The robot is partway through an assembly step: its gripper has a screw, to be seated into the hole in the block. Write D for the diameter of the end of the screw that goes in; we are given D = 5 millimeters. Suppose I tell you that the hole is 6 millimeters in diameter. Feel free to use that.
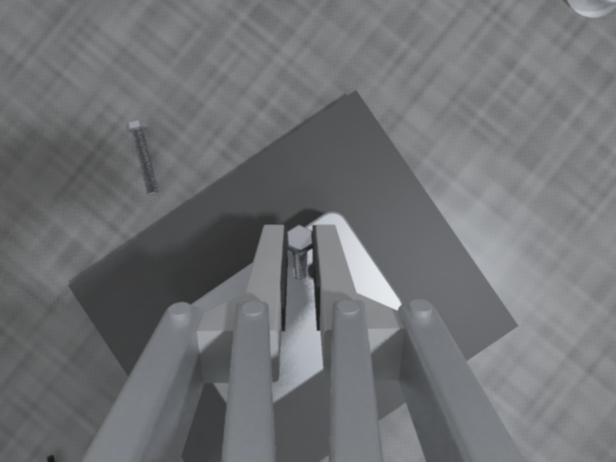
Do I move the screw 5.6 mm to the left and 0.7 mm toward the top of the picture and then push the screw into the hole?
Not yet. That move goes the wrong way. Swing the screw's back end 23.0° toward the bottom of the picture, pivoting on its tip. Move the screw 5.6 mm to the right and 0.7 mm toward the top of the picture. Then push it straight in.
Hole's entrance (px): (315, 271)
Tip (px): (300, 274)
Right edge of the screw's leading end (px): (306, 274)
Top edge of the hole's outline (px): (315, 263)
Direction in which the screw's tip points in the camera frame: [0.00, 0.41, 0.91]
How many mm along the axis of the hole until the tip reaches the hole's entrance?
Can't tell exactly when looking along the axis: roughly 0 to 13 mm. A look from the side would help.
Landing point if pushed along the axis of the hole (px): (300, 272)
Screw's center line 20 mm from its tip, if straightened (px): (298, 278)
